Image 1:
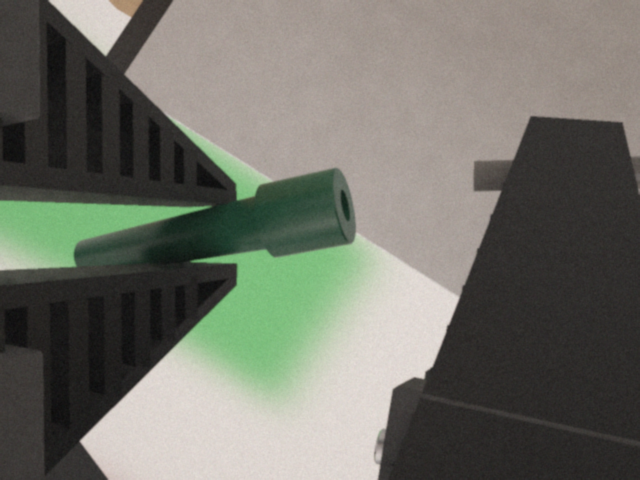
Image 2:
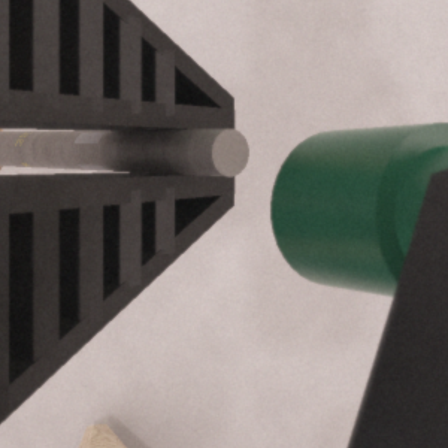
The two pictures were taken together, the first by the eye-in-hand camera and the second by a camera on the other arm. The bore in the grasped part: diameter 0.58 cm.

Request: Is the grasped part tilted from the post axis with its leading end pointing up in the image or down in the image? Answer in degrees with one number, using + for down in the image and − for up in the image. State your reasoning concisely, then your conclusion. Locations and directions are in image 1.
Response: Leading end at (345, 205)
50 mm back along its center line: (106, 253)
If it were straight, that would be at (102, 207)
The difference has a component of 46.4 px down in the image
At about 4.99 px/mm, that's 46.4 / 4.99 = 9.3 mm
Its rear end leans asin(9.3 / 50) = 11° that way, so its leading end points up in the image
Final answer: -11

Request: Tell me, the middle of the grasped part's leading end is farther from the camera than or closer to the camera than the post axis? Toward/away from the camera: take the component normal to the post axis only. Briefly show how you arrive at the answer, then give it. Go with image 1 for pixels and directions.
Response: Image 1: leading end at (345, 205), post at (473, 176)
Image 2: leading end at (334, 207), post at (231, 152)
Let g be the gap along the axis, d the offset away from image 1's camera, and s the offset downward in image 1
s ≈ 4.8 mm
In image 1 it looks 21.8 mm out along the axis: 1.0 g - 0.02 d = 21.8
In image 2 it looks 4.7 mm across the axis (down is positive): -0.97 d - 0.24 s = 4.7
Solving: g = 21.7 mm, d = -6.0 mm
Final answer: Closer
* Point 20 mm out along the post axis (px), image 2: (366, 155)
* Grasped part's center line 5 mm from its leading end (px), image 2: (369, 209)
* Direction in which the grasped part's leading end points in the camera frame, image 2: [-0.64, 0.02, 0.77]
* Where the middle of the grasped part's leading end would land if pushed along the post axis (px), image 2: (185, 196)
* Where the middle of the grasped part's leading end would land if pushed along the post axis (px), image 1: (473, 204)

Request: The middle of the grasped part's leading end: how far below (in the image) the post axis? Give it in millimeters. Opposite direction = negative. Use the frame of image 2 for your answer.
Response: 5.0

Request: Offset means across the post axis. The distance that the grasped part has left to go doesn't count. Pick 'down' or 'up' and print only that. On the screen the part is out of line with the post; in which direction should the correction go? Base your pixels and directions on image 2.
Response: up

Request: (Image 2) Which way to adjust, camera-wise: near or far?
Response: Far.

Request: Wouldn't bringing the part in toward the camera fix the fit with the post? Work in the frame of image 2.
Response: No
